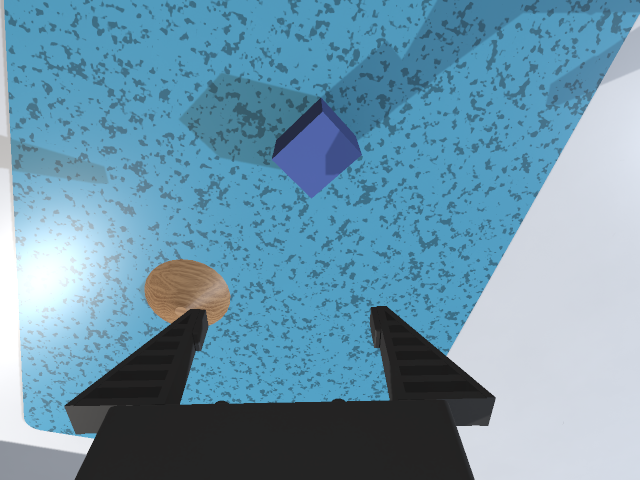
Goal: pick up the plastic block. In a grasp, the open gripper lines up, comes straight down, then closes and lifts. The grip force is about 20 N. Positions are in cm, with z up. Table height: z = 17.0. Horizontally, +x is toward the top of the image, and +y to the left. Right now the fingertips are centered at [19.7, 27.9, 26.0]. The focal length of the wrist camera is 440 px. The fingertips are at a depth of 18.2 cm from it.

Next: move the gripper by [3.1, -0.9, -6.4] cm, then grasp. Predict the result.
It slips out as the fingers close.

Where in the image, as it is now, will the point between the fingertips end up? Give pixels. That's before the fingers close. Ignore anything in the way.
[310, 186]

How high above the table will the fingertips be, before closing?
2.5 cm

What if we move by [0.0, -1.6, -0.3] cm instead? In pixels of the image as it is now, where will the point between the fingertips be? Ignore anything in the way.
[328, 311]

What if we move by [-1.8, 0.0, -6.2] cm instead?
[294, 271]
